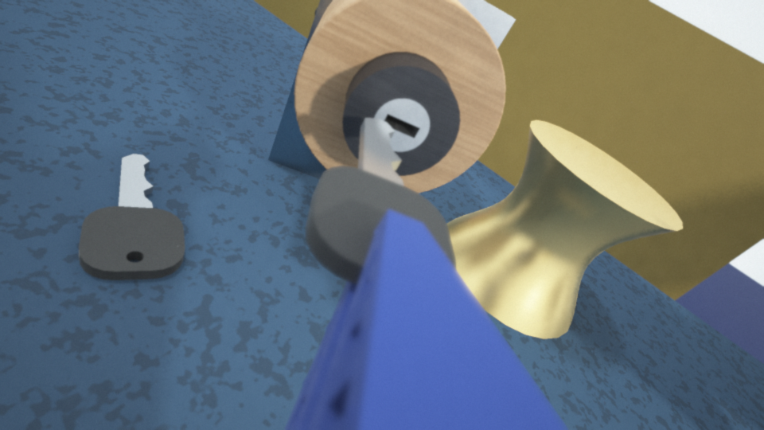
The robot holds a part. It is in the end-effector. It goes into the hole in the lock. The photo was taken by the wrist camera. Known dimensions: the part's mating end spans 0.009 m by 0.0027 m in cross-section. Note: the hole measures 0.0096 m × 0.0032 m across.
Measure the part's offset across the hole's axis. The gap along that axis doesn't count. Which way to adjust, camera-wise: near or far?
Far.
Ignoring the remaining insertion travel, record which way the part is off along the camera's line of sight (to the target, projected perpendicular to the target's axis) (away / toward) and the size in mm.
Toward, 3 mm
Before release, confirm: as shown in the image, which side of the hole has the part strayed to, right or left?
Left
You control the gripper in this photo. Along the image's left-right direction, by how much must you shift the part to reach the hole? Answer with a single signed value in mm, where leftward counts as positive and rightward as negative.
-5 mm
